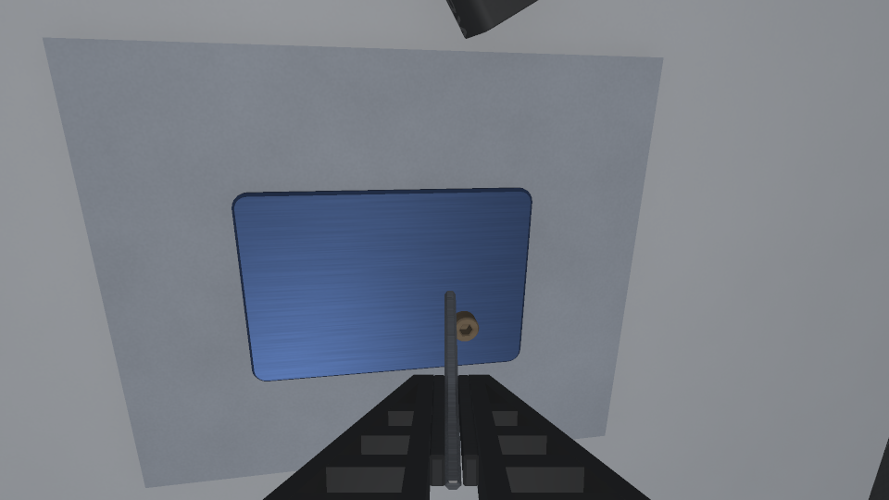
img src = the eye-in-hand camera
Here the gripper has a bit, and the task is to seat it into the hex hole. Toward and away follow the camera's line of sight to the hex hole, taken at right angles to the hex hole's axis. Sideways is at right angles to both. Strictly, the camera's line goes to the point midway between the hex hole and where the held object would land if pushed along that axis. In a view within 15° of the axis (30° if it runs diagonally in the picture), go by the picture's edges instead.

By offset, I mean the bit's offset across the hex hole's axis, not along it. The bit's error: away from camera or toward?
Toward the camera.
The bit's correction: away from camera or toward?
Away from the camera.
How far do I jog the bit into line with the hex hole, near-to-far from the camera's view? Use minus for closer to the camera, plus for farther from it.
+13 mm
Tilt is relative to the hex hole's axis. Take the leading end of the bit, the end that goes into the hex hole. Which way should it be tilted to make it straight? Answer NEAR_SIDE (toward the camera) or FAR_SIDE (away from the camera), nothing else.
FAR_SIDE
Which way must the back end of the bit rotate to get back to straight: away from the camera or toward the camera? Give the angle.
Toward the camera, 9°
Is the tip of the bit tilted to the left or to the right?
The tip is tilted to the right.
